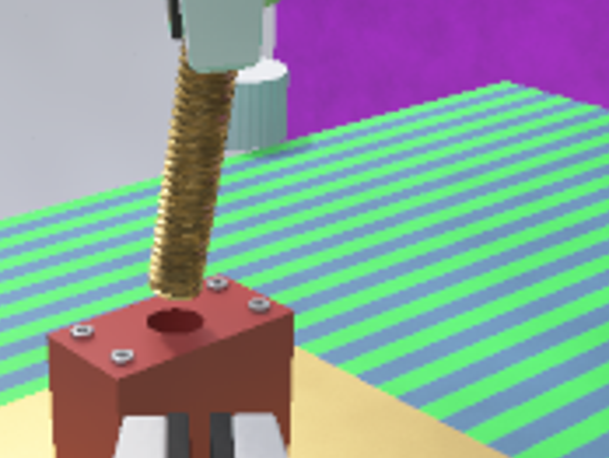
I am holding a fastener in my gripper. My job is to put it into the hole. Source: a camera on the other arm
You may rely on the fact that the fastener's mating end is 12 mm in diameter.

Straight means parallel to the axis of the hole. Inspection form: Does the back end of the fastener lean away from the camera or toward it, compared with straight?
The back end leans 5° toward the camera.
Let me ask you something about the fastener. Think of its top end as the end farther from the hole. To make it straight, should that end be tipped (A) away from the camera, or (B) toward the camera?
A
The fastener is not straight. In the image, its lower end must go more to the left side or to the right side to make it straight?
right
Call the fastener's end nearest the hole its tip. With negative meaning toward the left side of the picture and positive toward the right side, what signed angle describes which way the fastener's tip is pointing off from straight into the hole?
-8°
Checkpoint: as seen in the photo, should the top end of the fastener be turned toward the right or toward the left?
left
